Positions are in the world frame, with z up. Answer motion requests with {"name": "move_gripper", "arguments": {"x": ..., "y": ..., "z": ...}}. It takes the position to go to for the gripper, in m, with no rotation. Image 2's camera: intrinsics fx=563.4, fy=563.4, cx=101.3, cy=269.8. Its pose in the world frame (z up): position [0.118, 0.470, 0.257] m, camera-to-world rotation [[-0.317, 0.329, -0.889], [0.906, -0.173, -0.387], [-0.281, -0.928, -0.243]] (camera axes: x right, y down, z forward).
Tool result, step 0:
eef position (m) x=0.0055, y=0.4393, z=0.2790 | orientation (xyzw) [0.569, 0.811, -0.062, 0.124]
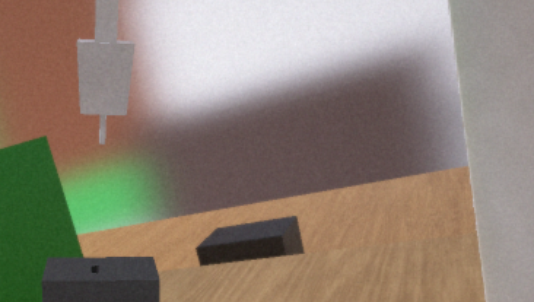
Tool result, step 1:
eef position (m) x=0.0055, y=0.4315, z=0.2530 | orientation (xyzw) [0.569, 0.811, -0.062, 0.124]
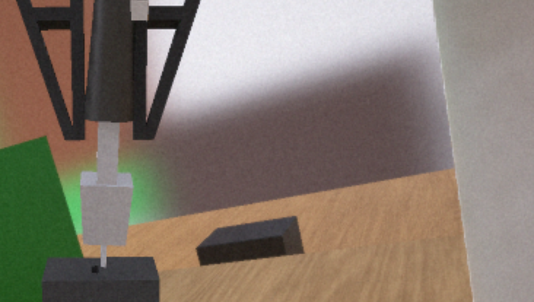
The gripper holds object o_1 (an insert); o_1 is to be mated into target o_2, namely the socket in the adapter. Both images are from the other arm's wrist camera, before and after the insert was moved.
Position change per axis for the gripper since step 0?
x=0.0000, y=-0.0078, z=-0.0260
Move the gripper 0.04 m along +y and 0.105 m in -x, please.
{"name": "move_gripper", "arguments": {"x": -0.0995, "y": 0.4715, "z": 0.2530}}
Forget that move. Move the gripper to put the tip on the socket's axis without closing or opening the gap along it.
{"name": "move_gripper", "arguments": {"x": 0.0030, "y": 0.4287, "z": 0.2538}}
